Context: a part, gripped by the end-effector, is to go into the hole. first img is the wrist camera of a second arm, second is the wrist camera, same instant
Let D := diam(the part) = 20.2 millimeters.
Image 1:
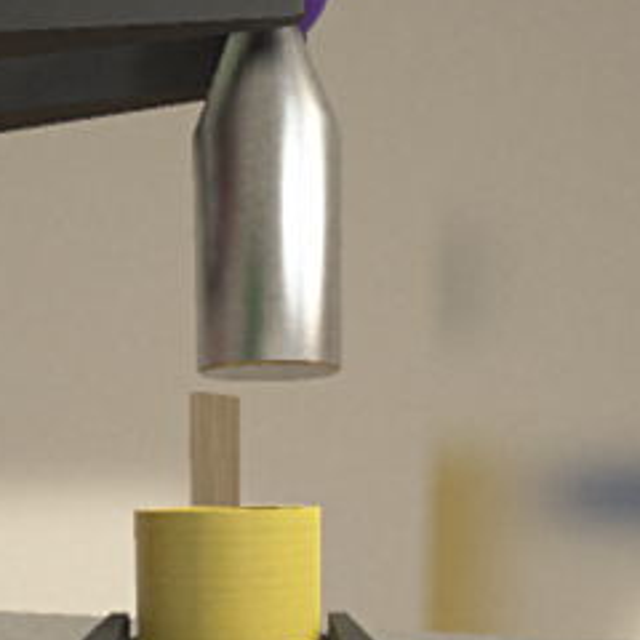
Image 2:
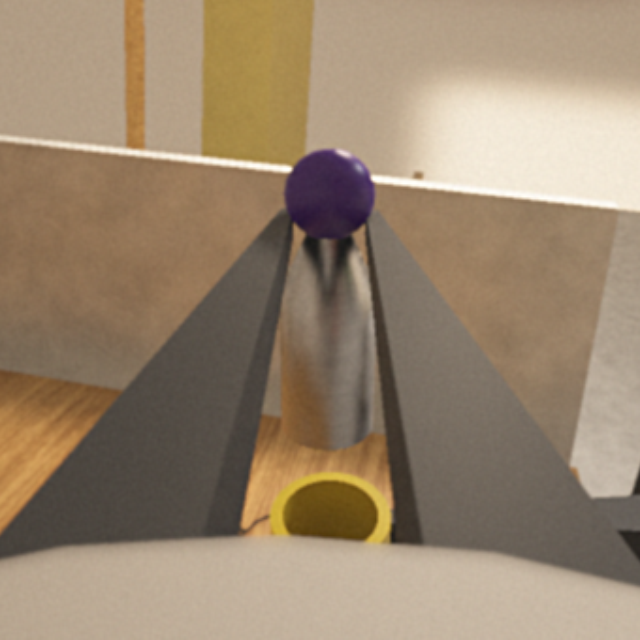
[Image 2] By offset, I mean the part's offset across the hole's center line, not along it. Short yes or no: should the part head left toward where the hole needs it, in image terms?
No
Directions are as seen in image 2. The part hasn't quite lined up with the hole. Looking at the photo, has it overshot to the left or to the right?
It has overshot to the left.
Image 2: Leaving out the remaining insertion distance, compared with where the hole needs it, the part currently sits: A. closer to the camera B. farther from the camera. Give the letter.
B
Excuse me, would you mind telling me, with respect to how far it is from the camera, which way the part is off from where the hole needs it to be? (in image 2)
Too far from the camera
